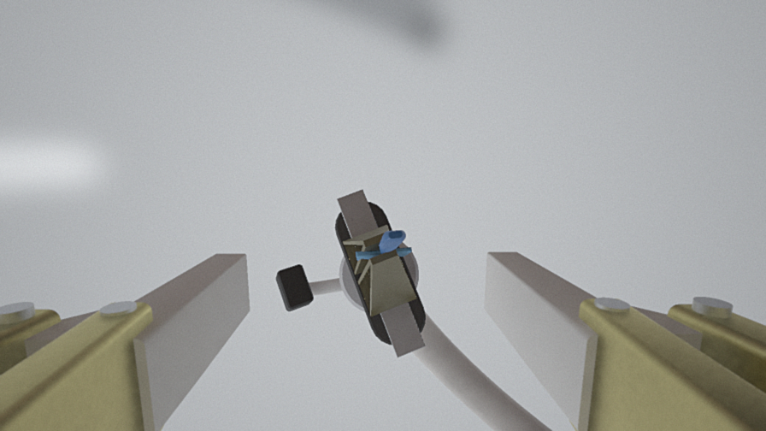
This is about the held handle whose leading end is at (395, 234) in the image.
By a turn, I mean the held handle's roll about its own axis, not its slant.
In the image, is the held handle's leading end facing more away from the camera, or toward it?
toward
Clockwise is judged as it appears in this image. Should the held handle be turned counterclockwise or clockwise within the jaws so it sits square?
counterclockwise
